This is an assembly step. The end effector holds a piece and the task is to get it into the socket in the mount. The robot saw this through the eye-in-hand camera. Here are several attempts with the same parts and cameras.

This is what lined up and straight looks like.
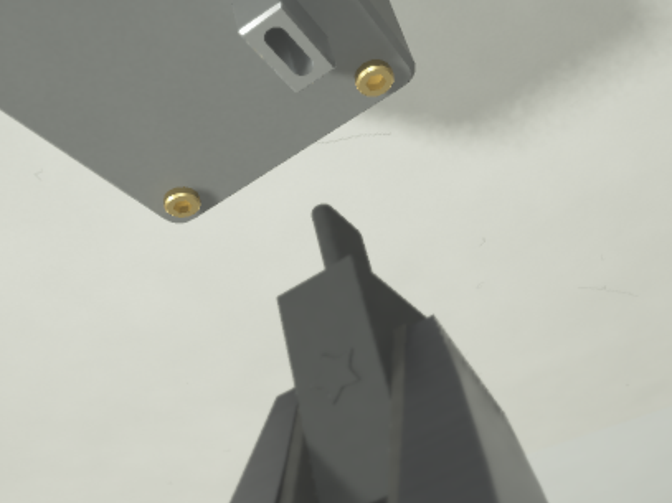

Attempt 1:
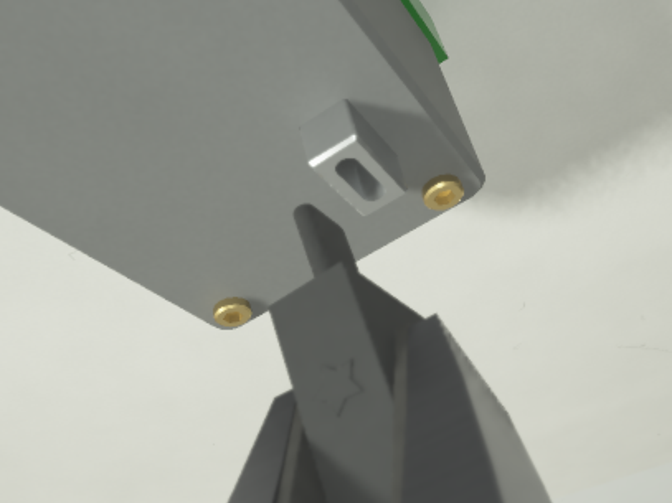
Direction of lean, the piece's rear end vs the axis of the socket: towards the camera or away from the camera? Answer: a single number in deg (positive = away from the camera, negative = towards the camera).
4.4

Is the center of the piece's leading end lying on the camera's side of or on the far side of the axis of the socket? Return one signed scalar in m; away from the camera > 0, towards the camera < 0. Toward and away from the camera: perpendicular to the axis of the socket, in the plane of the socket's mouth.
-0.006

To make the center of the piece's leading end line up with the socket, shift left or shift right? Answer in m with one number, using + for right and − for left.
0.005

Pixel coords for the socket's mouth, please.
[360, 180]

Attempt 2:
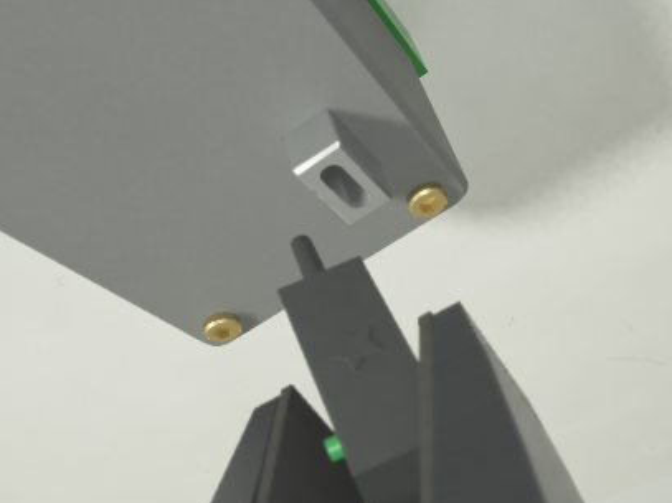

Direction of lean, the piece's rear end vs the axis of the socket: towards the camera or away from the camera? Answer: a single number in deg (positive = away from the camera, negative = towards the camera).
-8.7

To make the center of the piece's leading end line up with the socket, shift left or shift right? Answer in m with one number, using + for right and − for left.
0.006

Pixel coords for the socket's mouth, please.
[345, 187]

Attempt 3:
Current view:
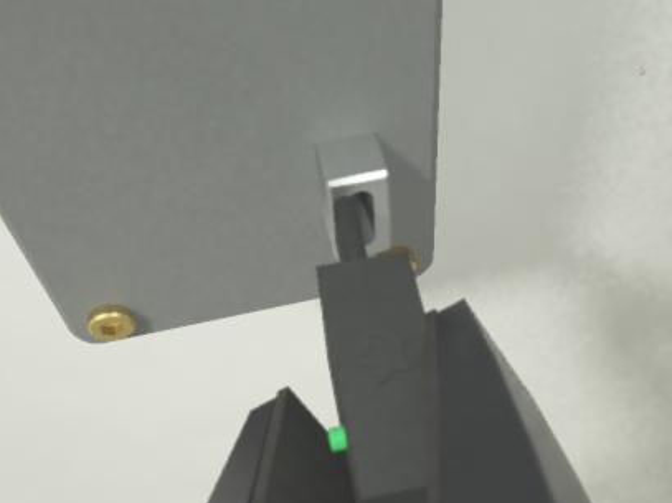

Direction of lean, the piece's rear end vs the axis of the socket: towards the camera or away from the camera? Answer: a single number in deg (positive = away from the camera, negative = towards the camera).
2.5

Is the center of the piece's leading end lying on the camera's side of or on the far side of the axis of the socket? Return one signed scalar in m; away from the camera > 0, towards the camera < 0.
-0.002

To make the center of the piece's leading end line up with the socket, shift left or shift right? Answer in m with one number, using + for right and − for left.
0.002

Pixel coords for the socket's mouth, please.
[361, 220]

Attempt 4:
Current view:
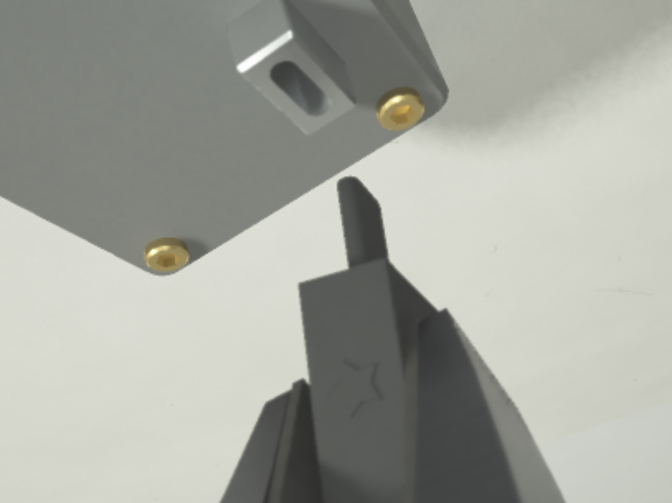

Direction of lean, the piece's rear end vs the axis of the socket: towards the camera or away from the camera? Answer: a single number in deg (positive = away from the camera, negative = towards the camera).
8.7

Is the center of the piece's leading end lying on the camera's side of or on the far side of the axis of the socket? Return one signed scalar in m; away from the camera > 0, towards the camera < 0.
0.006

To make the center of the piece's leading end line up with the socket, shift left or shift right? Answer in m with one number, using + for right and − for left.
-0.002

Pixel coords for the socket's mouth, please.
[301, 89]

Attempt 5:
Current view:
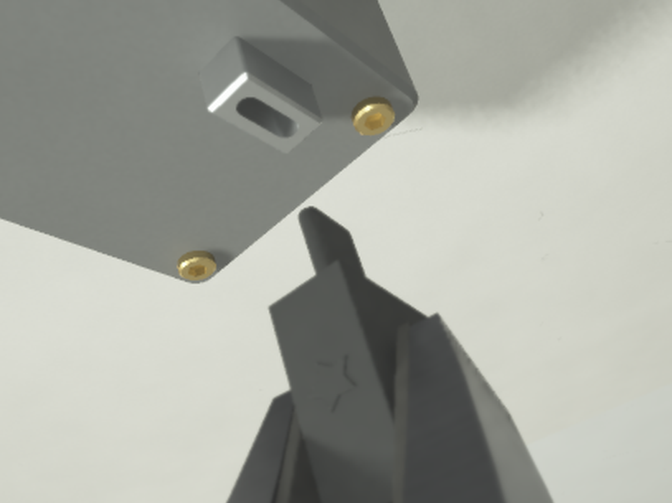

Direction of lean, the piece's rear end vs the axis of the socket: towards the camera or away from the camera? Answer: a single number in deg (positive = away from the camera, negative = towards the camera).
-1.3

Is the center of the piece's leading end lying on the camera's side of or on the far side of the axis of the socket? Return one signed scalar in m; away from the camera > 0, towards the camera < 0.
0.001

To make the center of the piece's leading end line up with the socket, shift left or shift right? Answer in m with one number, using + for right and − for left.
-0.002

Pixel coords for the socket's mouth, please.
[268, 118]

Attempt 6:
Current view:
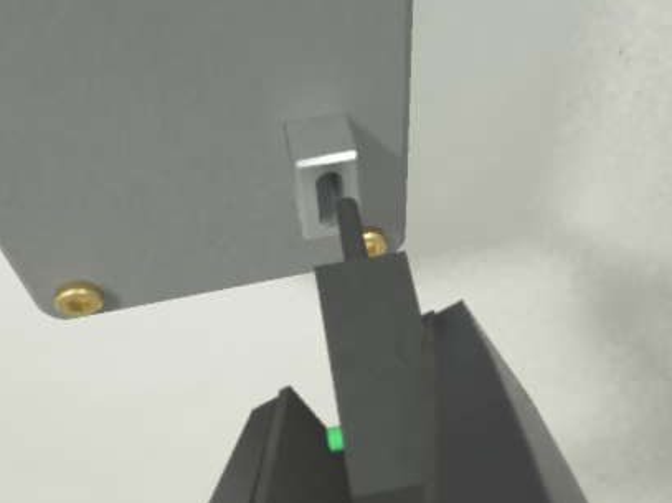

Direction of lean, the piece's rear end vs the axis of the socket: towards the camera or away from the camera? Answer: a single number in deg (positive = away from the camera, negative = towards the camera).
-0.9

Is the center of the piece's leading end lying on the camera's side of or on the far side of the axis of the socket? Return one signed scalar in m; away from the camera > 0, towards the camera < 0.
0.001

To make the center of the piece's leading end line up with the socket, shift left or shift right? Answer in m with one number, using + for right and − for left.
-0.001

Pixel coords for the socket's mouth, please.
[330, 200]

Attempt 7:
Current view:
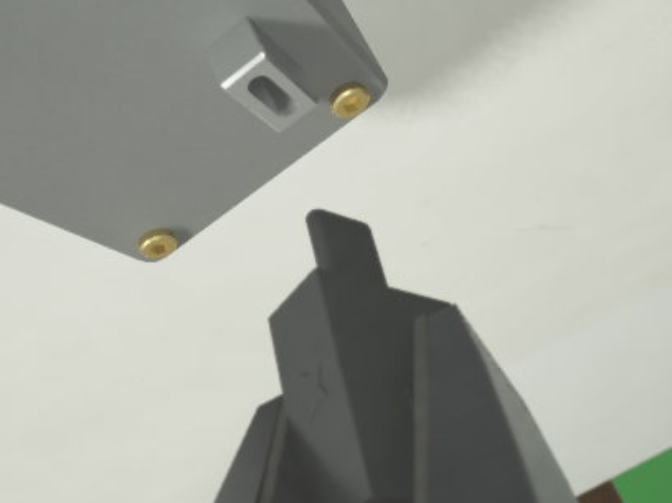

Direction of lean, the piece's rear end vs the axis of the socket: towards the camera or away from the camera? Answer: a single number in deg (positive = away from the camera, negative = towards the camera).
-8.5

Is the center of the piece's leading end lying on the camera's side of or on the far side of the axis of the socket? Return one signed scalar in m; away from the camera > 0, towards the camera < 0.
-0.002

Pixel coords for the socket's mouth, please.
[273, 97]
